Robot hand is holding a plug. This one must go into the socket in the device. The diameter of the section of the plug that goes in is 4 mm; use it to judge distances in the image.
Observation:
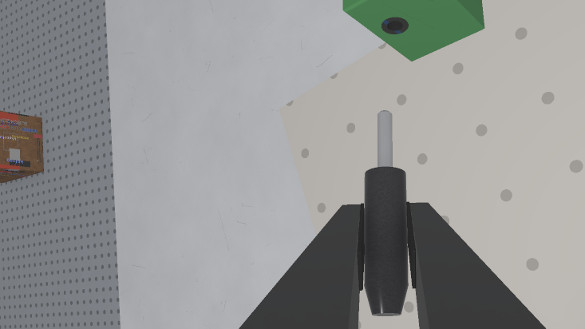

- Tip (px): x=384, y=112
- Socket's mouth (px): x=394, y=25
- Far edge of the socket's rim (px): x=395, y=30
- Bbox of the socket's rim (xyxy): [387, 20, 402, 30]
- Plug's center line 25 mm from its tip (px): x=385, y=199
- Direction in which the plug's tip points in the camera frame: [-0.01, -0.95, 0.31]
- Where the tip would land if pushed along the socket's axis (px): x=382, y=27
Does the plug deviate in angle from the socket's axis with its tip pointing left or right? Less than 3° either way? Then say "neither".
neither
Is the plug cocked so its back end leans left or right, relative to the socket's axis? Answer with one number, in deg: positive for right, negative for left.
-1
